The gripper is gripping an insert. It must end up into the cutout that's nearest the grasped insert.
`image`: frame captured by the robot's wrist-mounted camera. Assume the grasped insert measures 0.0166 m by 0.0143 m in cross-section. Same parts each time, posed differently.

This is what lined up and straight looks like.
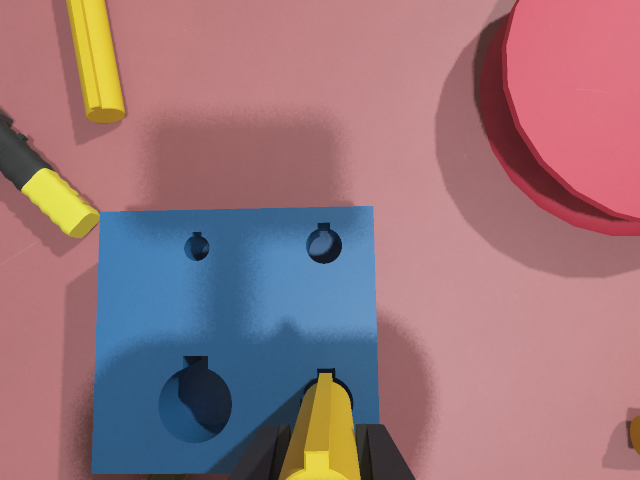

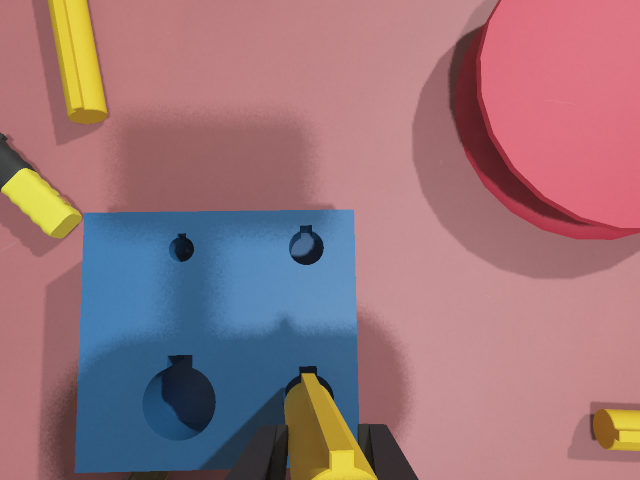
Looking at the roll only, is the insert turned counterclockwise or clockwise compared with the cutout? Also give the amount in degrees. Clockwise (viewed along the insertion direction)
0 degrees
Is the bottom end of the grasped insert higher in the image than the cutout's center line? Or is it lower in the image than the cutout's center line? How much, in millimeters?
0.0 mm
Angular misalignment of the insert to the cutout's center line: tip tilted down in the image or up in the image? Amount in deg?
0 degrees
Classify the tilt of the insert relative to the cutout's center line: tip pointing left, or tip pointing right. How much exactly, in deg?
4 degrees left
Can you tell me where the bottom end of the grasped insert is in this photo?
(308, 406)

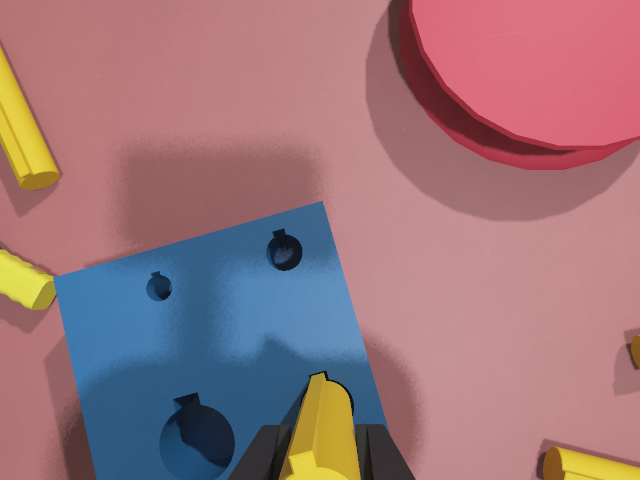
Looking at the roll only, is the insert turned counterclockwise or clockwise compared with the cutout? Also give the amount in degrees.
0 degrees
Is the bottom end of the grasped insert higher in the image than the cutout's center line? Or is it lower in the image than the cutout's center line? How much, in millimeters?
0.5 mm higher
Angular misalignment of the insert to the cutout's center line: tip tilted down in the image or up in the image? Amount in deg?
0 degrees
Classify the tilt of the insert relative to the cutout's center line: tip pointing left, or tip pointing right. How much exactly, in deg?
0 degrees
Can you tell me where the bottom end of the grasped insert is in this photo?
(326, 405)

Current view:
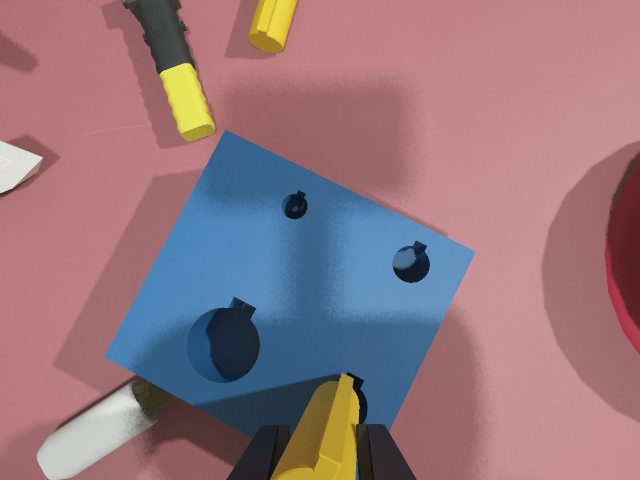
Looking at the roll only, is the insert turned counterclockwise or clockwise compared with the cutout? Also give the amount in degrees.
3 degrees counterclockwise
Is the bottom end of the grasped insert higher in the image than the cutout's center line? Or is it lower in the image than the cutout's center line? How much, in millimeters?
0.9 mm higher
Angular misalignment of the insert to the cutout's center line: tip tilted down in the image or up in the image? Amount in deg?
0 degrees
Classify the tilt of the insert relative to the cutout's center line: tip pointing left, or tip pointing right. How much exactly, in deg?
2 degrees right
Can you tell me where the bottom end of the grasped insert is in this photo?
(335, 405)

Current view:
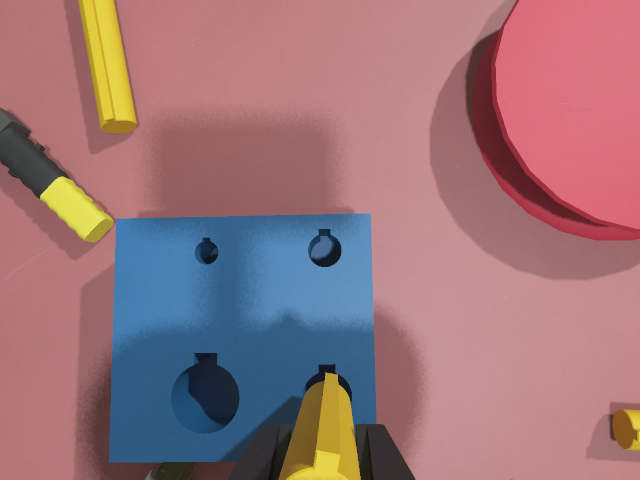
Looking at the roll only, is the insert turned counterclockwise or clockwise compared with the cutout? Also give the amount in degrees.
11 degrees clockwise
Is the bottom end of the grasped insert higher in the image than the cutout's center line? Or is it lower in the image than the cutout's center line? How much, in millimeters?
0.5 mm higher
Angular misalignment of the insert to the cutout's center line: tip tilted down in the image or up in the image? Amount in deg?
0 degrees
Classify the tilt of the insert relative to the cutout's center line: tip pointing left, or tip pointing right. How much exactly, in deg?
0 degrees
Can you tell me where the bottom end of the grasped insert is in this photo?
(326, 405)

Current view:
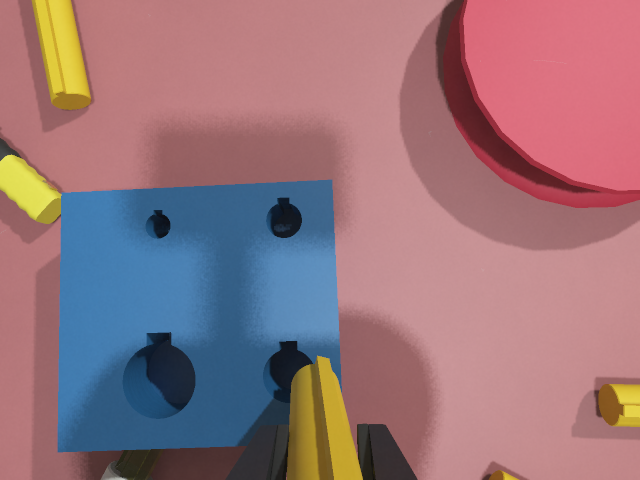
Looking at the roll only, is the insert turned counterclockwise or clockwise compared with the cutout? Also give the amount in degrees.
17 degrees clockwise
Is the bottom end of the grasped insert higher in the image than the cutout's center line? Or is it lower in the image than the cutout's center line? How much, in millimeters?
2.9 mm lower
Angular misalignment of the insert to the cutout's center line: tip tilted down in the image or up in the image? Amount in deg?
8 degrees up
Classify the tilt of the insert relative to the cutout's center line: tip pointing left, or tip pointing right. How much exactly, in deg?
4 degrees left
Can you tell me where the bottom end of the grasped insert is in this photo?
(315, 387)

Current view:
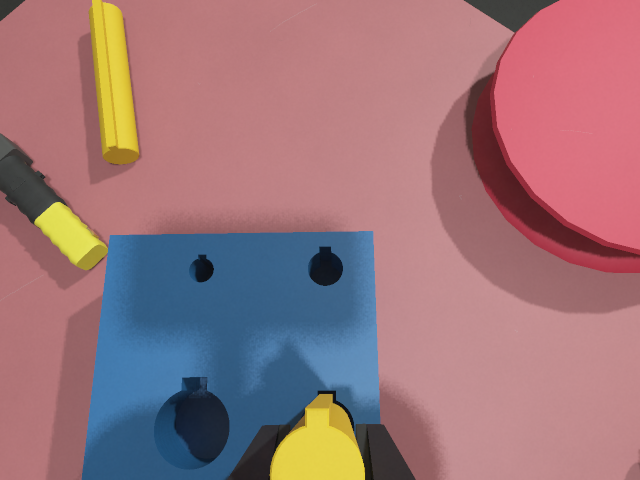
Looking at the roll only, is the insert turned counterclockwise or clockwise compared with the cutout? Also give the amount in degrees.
0 degrees
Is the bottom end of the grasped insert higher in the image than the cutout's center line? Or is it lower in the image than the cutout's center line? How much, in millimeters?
0.0 mm
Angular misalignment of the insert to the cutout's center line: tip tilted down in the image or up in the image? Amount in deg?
0 degrees
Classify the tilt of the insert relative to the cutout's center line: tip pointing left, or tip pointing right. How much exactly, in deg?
0 degrees
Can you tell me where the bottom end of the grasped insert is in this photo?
(326, 427)
